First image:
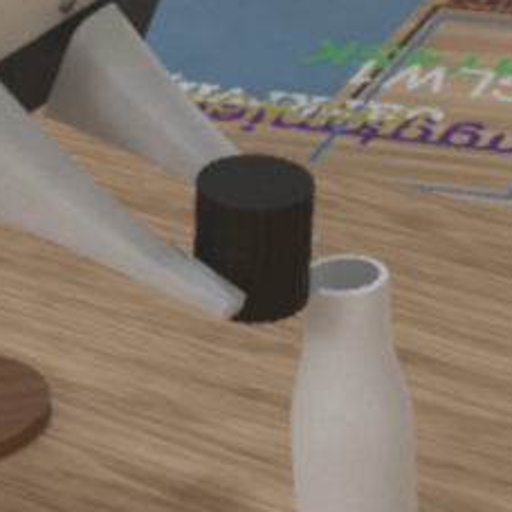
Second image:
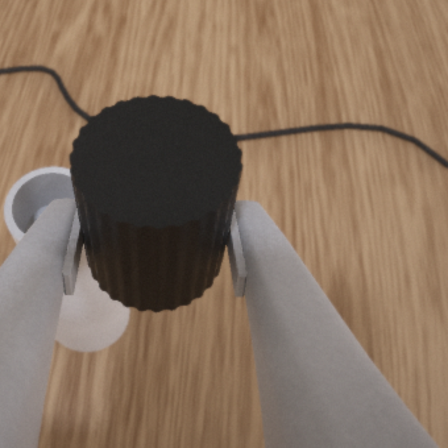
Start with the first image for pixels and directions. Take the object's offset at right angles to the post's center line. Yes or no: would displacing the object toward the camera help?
No
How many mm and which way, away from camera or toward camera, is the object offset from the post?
11.6 mm toward the camera.
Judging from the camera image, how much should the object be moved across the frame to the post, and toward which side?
19.0 mm toward the right
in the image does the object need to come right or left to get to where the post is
right
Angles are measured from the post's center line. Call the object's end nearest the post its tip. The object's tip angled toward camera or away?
away
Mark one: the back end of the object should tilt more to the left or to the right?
left
